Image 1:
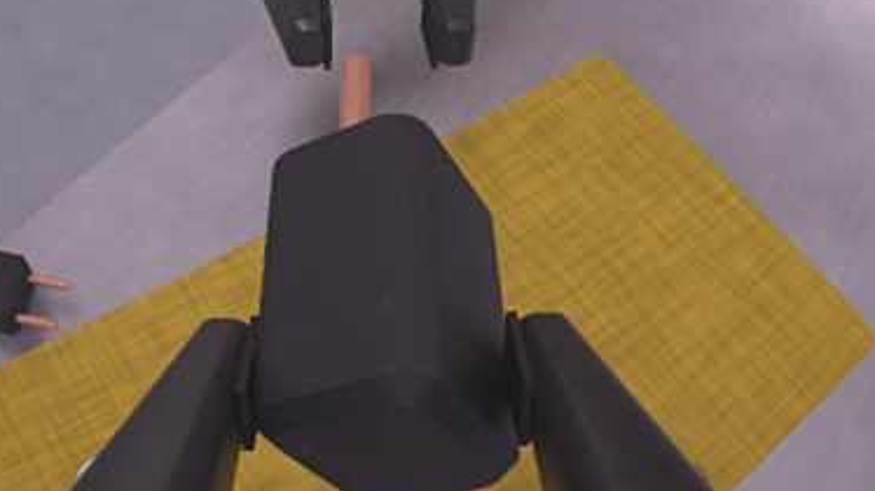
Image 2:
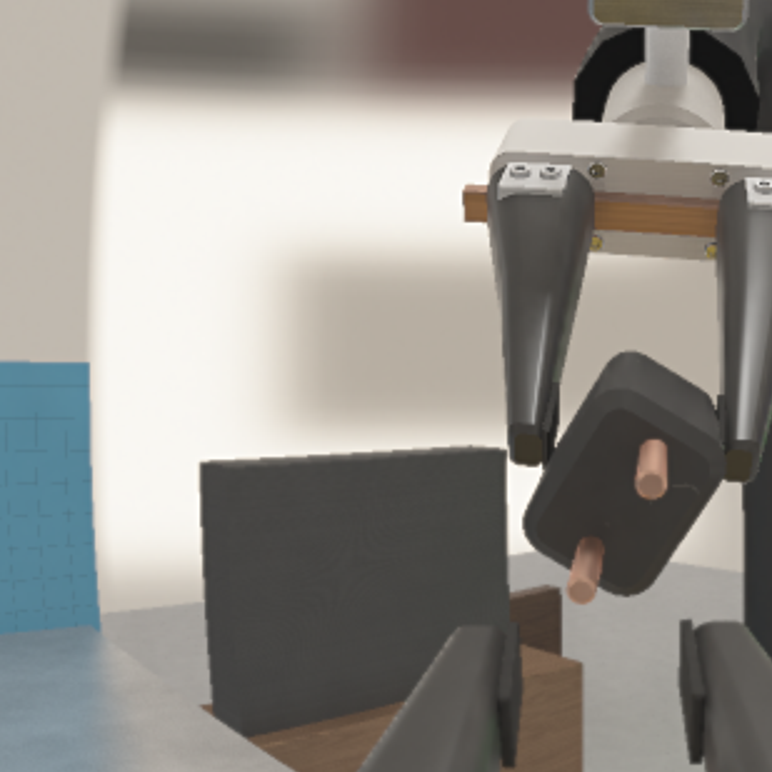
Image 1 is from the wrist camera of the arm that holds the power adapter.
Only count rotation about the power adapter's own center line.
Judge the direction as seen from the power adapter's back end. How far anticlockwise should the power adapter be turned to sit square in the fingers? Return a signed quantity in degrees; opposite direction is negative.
-27
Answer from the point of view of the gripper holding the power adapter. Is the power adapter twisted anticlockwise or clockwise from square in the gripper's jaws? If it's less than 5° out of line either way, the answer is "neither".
anticlockwise
